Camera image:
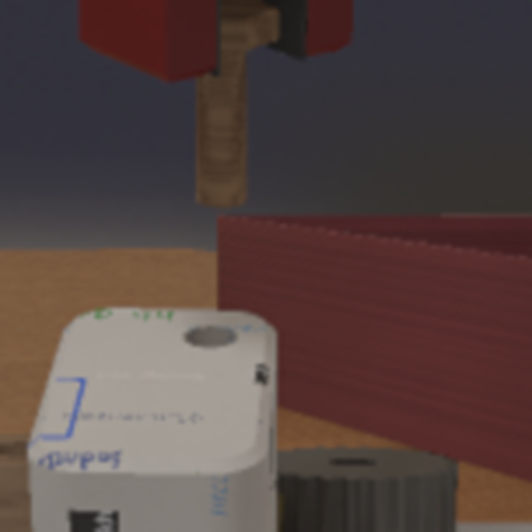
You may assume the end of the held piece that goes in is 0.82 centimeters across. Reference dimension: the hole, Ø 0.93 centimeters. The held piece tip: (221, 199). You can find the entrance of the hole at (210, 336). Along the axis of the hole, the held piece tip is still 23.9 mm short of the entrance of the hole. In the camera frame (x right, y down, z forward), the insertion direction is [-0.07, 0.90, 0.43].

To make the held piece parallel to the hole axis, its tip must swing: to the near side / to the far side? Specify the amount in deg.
0 degrees
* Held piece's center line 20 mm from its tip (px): (221, 82)
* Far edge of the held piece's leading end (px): (221, 190)
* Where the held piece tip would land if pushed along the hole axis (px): (222, 331)
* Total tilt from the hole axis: 1 degree
